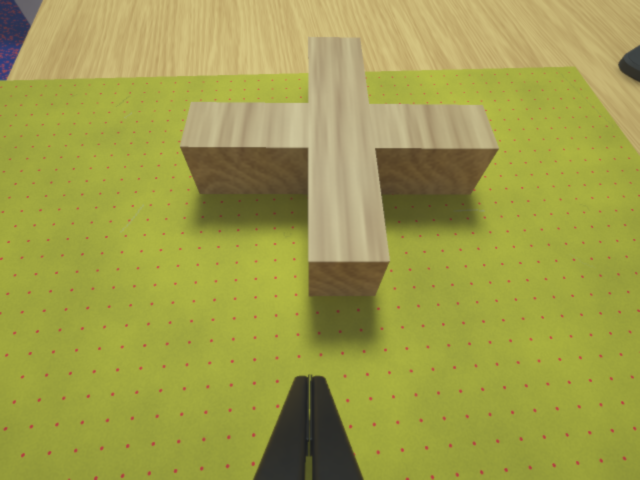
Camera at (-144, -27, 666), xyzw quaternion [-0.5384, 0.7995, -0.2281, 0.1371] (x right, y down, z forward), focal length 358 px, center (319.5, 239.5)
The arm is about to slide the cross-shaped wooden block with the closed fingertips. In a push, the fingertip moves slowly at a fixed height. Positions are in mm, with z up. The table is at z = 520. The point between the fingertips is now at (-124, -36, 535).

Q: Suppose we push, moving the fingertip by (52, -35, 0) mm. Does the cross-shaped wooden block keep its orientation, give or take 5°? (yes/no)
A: yes

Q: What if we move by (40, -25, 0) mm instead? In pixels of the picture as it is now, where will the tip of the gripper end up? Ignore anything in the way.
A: (329, 261)

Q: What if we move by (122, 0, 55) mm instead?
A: (188, 33)
